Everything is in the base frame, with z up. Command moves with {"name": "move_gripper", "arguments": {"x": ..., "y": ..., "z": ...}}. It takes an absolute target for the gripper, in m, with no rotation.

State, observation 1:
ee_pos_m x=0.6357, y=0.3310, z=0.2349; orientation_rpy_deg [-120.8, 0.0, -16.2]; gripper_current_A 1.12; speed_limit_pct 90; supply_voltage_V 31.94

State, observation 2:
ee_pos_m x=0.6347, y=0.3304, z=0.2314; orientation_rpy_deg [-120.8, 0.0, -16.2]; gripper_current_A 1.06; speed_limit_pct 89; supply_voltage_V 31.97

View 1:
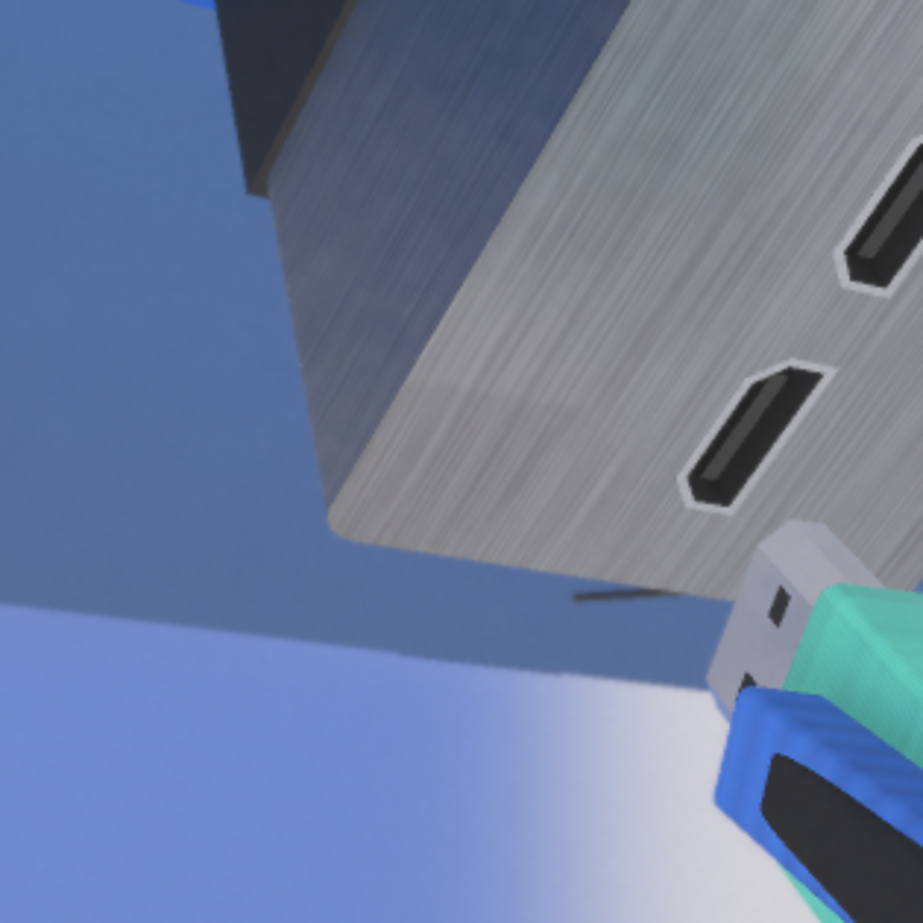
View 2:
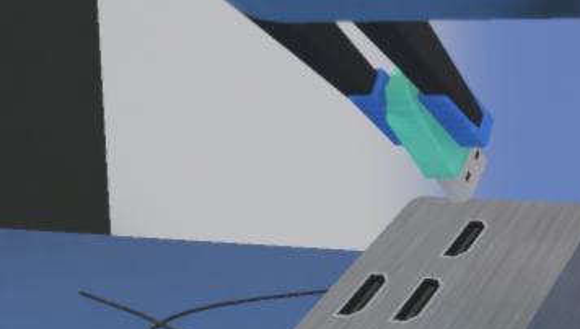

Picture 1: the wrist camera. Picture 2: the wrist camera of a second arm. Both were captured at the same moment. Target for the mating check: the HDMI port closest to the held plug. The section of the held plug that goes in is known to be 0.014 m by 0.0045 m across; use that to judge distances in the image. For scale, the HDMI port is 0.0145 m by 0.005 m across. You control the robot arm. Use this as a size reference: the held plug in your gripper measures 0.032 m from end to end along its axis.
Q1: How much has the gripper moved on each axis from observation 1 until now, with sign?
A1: x=-0.0010, y=-0.0006, z=-0.0035
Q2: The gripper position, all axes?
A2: x=0.6347, y=0.3304, z=0.2314
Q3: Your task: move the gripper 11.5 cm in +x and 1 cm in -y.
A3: {"name": "move_gripper", "arguments": {"x": 0.7497, "y": 0.3204, "z": 0.2314}}
